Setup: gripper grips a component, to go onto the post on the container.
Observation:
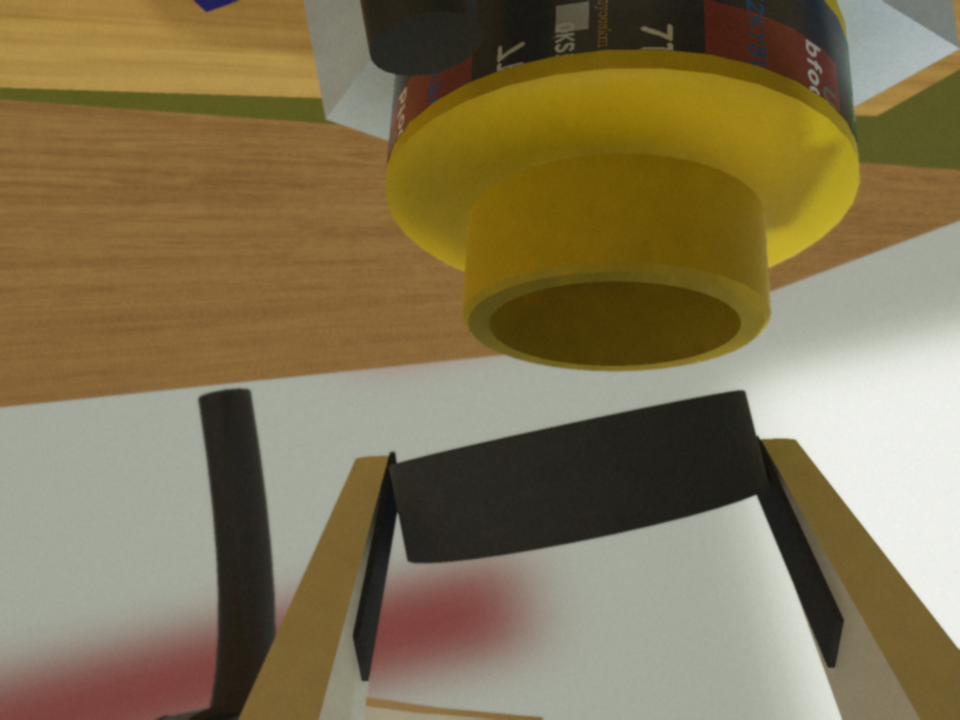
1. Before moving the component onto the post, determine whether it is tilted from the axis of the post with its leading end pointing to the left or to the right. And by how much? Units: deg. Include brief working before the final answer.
Leading end at [563, 429]
10 mm back along its center line: [577, 490]
If it were straight, that would be at [562, 491]
The difference has a component of 14.7 px to the right
At about 6.36 px/mm, that's 14.7 / 6.36 = 2.3 mm
Its back end leans asin(2.3 / 10) = 13° that way, so its leading end points to the left
So: 13° left
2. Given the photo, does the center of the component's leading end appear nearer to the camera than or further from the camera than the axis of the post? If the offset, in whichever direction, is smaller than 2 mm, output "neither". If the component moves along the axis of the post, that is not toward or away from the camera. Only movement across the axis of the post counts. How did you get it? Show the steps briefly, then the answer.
Leading end at [563, 429], post at [612, 329]
Gap along the axis ≈ 19.2 mm
Pushed straight on, it lands at [566, 316]
Its miss has a component of 12.5 px nearer to the camera
Scale that way ≈ 2.02 px/mm
Offset = 12.5 / 2.02 = 6.2 mm
So: nearer
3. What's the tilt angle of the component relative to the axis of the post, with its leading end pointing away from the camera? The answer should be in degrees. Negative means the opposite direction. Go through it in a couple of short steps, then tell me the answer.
If it were straight, the component would be seen about 77° from end-on
It's seen about 89° from end-on
Its back end leans 89 - 77 = 12° further from the camera, so its leading end points nearer to the camera
So: -12
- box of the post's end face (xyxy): [469, 271, 763, 371]
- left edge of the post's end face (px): [469, 328]
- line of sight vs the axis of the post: 70°
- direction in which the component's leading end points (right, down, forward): [-0.21, -0.97, 0.12]
